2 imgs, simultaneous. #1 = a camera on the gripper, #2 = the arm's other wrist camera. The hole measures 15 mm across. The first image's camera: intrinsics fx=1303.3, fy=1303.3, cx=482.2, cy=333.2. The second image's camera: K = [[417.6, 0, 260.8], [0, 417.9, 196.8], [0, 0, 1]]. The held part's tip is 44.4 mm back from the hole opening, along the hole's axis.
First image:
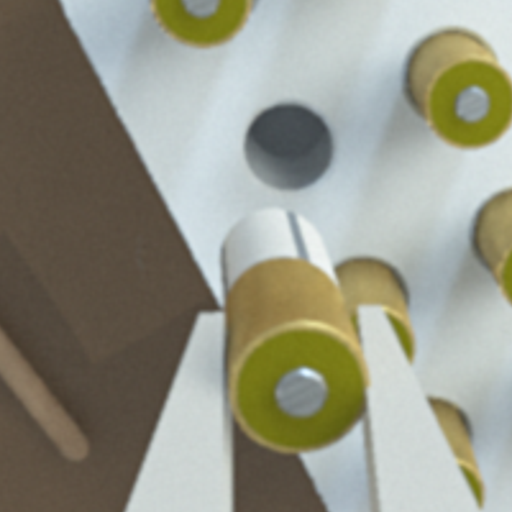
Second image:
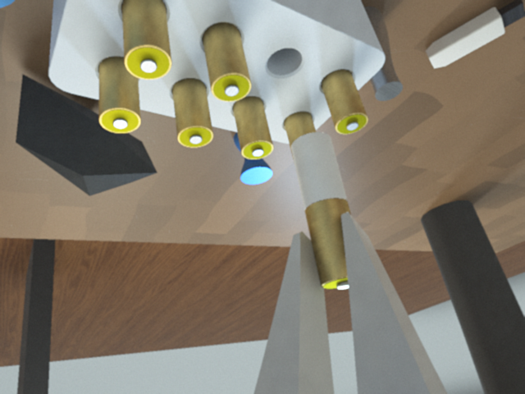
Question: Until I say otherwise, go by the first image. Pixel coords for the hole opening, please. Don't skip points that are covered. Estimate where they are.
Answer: [288, 149]
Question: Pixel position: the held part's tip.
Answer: [272, 259]
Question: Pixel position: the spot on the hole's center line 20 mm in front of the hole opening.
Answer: [290, 177]
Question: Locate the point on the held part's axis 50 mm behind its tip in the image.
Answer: [300, 390]
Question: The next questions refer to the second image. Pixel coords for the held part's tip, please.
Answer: [310, 142]
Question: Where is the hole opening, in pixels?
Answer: [285, 63]
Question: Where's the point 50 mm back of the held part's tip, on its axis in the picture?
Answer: [344, 282]
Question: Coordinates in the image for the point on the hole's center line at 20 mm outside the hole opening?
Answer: [295, 100]
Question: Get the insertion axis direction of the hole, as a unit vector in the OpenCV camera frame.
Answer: [-0.18, -0.87, 0.45]
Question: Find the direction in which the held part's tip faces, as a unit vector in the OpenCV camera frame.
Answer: [-0.15, -0.90, 0.40]
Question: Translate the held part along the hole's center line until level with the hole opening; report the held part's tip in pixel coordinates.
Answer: [284, 52]
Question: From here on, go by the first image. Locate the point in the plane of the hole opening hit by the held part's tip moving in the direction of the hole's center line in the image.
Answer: [271, 180]
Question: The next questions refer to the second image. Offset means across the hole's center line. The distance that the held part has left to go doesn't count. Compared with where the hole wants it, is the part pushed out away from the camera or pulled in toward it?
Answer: Pulled in
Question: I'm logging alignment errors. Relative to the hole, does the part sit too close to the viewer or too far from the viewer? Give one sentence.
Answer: It sits too close to the viewer.
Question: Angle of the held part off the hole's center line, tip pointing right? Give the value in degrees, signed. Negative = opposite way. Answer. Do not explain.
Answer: 2.3
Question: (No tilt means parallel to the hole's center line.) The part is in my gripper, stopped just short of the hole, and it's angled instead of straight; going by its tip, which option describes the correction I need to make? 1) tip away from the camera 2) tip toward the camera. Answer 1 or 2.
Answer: 1
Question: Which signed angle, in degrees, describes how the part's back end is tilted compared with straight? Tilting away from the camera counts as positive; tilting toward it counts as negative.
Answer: +2.9°
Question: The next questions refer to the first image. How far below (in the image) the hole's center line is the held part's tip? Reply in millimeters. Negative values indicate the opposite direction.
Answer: 5.3
